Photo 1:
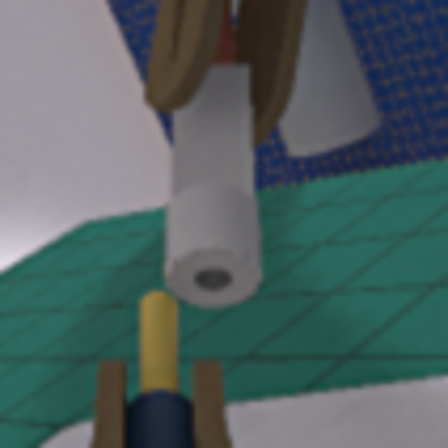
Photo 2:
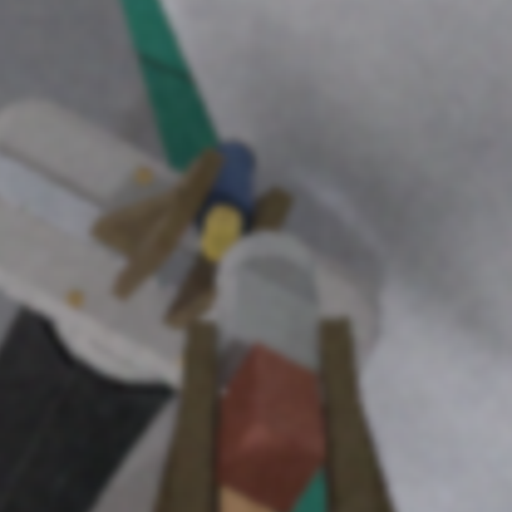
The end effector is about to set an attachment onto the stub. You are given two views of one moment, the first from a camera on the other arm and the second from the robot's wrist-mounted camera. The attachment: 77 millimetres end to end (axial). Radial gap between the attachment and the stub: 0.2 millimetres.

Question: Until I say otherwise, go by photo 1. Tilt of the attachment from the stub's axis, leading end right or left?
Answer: Left

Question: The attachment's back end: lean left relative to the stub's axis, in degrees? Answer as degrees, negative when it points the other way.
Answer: -2

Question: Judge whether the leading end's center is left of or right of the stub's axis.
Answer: Right

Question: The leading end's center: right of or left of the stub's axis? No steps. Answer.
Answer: Right

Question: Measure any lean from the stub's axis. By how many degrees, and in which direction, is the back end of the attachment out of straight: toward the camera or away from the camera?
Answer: 3°, toward the camera

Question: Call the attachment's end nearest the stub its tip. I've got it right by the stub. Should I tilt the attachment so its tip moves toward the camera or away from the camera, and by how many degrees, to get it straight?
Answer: Tip toward the camera, 3°
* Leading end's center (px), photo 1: (213, 279)
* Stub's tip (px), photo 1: (158, 298)
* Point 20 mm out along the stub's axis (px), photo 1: (157, 211)
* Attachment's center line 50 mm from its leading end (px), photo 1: (210, 76)
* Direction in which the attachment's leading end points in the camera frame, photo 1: [-0.01, 0.81, -0.58]
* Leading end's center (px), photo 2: (267, 279)
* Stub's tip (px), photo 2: (220, 244)
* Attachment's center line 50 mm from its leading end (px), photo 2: (269, 385)
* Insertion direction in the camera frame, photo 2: [-0.03, -0.20, 0.98]
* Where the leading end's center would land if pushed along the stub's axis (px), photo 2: (267, 275)
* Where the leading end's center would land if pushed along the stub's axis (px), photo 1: (214, 295)

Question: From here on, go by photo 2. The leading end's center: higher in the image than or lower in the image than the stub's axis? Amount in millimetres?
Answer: Lower, 5.2 mm

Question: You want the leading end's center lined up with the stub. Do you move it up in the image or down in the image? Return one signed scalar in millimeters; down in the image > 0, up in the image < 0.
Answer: -5.2

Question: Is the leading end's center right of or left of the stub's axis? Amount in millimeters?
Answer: Right, 7.7 mm

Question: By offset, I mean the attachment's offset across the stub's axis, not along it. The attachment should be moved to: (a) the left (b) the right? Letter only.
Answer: a
